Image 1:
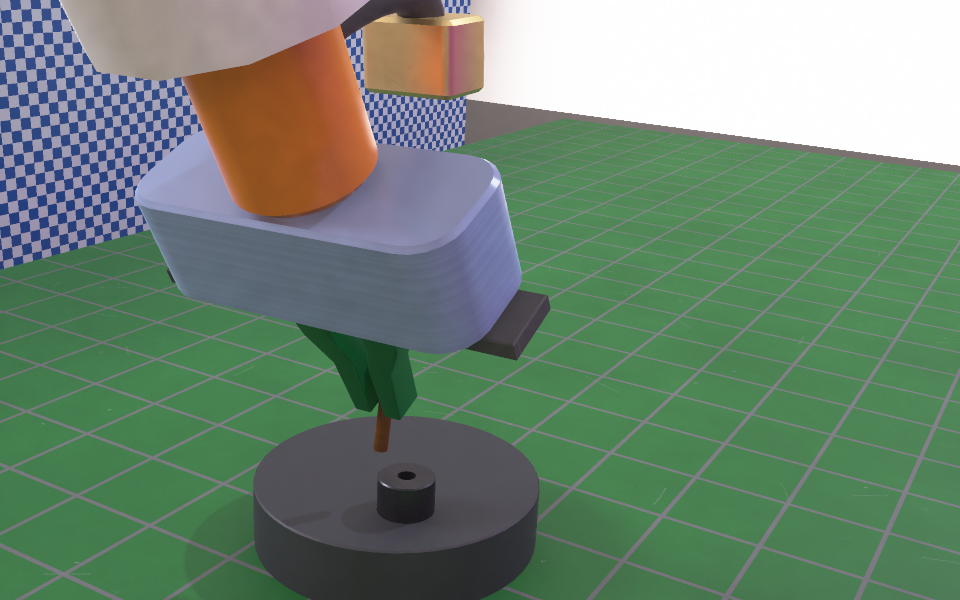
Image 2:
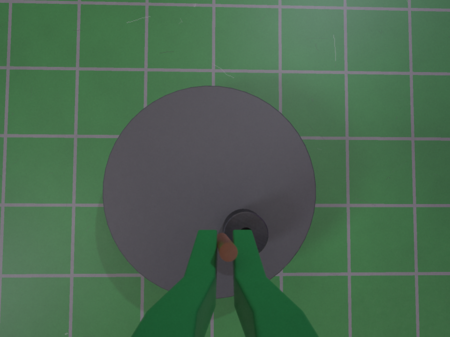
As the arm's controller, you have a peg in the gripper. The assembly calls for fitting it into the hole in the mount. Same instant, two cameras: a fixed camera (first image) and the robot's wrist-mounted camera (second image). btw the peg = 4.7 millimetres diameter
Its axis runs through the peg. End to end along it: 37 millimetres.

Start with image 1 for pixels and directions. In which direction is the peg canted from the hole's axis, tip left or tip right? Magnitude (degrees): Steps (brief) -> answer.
Tip at [380, 449]
10 mm back along its center line: [383, 420]
If it were straight, that would be at [380, 421]
The difference has a component of 2.8 px right
At about 3.12 px/mm, that's 2.8 / 3.12 = 0.9 mm
Its back end leans asin(0.9 / 10) = 5° that way, so its tip points left
Answer: Left, 5 deg

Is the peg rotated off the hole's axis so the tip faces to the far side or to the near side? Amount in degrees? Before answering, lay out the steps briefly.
Tip at [380, 449]
10 mm back along its center line: [383, 420]
If it were straight, that would be at [380, 421]
The difference has a component of 1.0 px to the far side
At about 1.33 px/mm, that's 1.0 / 1.33 = 0.8 mm
Its back end leans asin(0.8 / 10) = 5° that way, so its tip points to the near side
Answer: Near side, 5 deg

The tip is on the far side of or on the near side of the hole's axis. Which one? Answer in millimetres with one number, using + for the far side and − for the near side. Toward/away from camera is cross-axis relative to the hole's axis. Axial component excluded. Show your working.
Image 1: tip at [380, 449], hole at [406, 475]
Image 2: tip at [221, 239], hole at [246, 234]
Let g be the gap along the axis, d the offset away from image 1's camera, and s the offset to the right in image 1
s ≈ -8.7 mm
In image 1 it looks 8.2 mm out along the axis: 0.88 g + 0.47 d + 0.01 s = 8.2
In image 2 it looks -2.9 mm out along the axis: 0.21 g - 0.97 d - 0.1 s = -2.9
Solving: g = 6.6 mm, d = 5.3 mm
Answer: +5.3

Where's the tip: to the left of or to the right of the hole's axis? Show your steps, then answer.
Tip at [380, 449], hole at [406, 475]
Gap along the axis ≈ 6.5 mm
Pushed straight in, it lands at [380, 467]
Its miss has a component of 26.8 px left
Scale that way ≈ 3.09 px/mm
Offset = 26.8 / 3.09 = 8.7 mm
Answer: Left

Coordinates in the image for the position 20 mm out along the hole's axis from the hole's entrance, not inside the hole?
[408, 419]

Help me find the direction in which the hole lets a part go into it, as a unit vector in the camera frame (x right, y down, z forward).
[-0.05, 0.95, 0.32]

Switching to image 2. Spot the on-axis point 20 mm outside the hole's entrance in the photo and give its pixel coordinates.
[251, 245]

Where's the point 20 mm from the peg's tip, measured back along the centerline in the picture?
[224, 244]

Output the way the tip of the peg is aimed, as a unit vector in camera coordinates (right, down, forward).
[-0.06, 0.16, 0.99]

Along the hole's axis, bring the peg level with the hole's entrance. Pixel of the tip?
[221, 235]
